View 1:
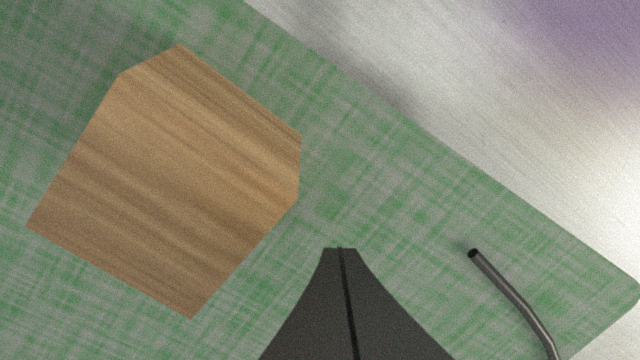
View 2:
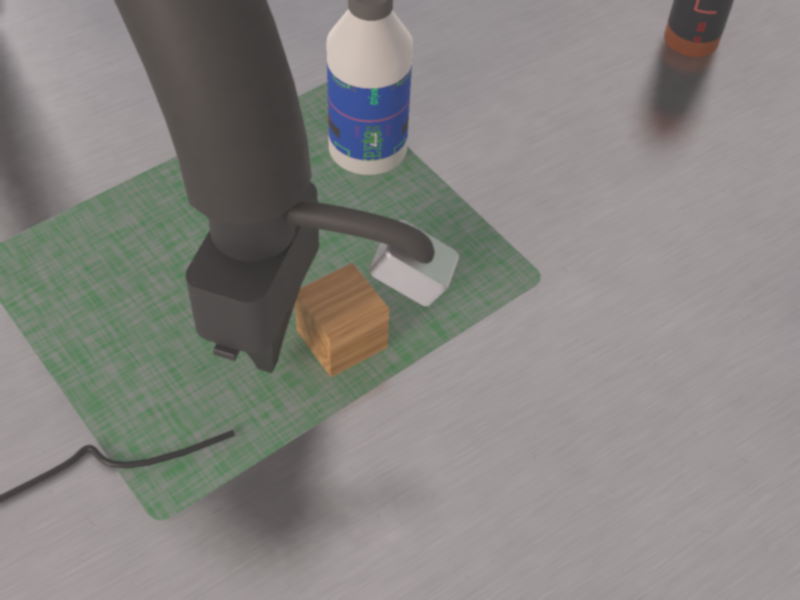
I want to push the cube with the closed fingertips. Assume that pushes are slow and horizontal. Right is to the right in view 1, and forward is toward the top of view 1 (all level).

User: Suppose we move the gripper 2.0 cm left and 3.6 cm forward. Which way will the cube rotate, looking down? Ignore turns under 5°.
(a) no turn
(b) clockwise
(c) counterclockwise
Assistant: c
